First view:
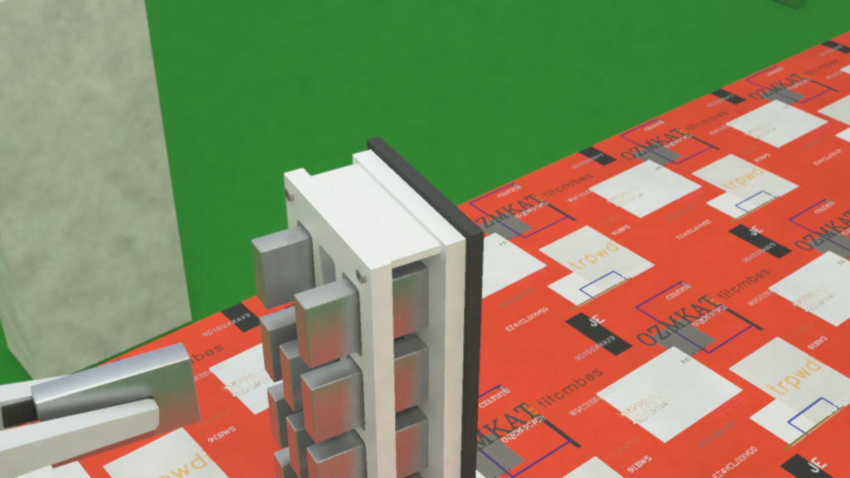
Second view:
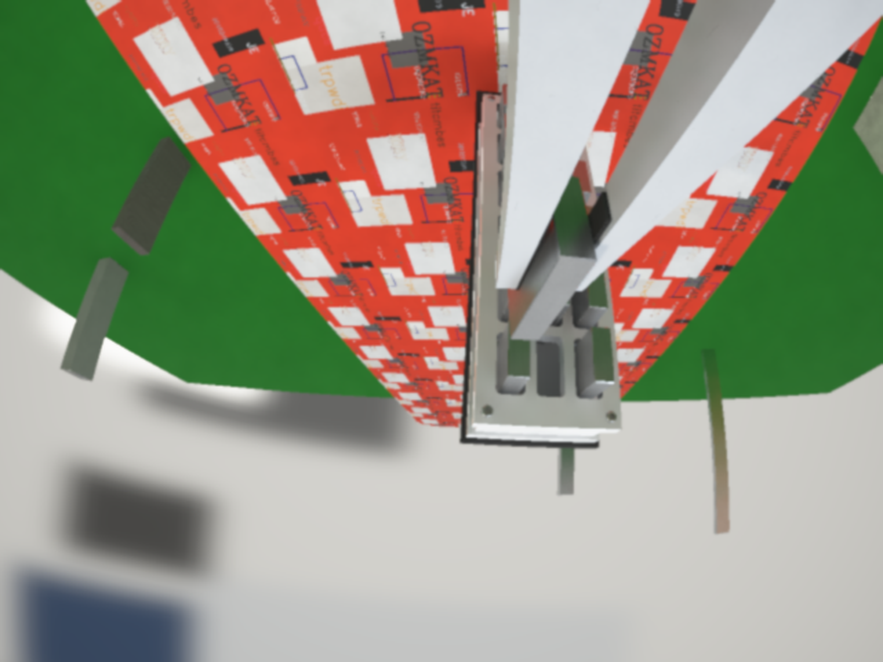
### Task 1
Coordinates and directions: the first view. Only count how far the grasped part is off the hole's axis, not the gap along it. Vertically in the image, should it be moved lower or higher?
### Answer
Higher
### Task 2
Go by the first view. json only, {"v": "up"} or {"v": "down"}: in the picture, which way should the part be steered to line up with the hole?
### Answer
{"v": "up"}
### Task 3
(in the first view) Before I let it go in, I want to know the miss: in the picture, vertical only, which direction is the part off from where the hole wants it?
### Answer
Down
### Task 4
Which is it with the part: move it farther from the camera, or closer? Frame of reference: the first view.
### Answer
Move it farther from the camera, 20 mm.
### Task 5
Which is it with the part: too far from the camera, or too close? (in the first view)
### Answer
Too close to the camera, 20 mm.
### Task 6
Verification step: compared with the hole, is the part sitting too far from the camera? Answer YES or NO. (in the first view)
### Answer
NO
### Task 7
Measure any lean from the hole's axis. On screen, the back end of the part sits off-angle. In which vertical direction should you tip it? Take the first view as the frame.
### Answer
Down
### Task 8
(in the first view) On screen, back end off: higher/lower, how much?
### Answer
Higher, 2°
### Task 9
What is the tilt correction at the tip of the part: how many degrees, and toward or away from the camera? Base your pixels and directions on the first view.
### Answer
2° away from the camera
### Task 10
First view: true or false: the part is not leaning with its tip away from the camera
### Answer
true
